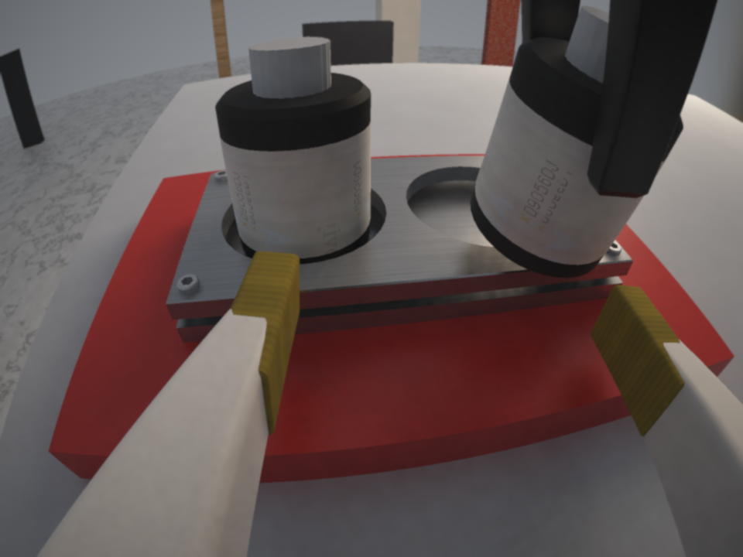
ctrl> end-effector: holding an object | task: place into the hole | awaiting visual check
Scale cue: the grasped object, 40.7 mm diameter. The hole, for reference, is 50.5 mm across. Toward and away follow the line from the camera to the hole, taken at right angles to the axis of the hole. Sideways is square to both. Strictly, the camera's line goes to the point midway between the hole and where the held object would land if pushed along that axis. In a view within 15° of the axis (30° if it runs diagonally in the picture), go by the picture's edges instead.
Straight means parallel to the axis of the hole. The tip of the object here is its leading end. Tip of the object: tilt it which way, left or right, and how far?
9° to the right
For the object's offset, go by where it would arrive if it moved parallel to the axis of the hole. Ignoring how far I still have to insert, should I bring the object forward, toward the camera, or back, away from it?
I should bring it back.
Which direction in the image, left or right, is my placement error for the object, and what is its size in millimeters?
Right, 17.7 mm
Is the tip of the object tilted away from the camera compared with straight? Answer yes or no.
yes
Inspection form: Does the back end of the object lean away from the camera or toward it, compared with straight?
The back end leans 7° toward the camera.
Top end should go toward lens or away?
away
